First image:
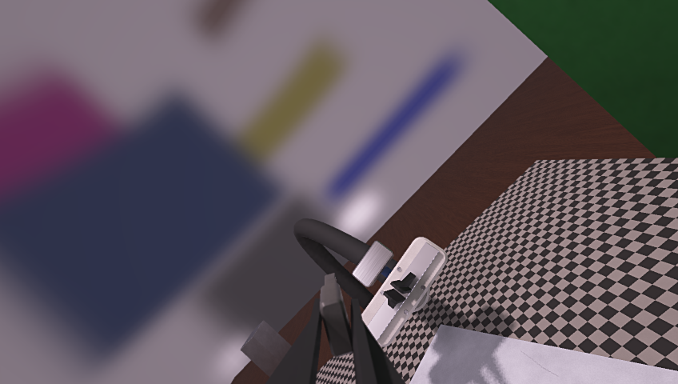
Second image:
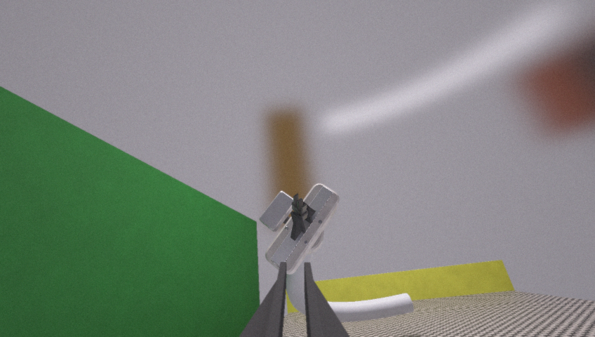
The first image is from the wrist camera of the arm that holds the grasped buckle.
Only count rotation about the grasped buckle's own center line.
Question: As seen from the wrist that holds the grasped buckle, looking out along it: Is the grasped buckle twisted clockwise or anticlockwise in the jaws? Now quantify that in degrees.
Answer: 16 degrees anticlockwise

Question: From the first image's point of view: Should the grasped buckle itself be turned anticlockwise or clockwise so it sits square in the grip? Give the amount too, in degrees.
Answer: 16 degrees clockwise

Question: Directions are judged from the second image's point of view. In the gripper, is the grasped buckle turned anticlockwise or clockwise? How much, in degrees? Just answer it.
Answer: 16 degrees clockwise

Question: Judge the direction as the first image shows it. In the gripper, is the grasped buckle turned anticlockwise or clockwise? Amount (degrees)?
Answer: 16 degrees anticlockwise
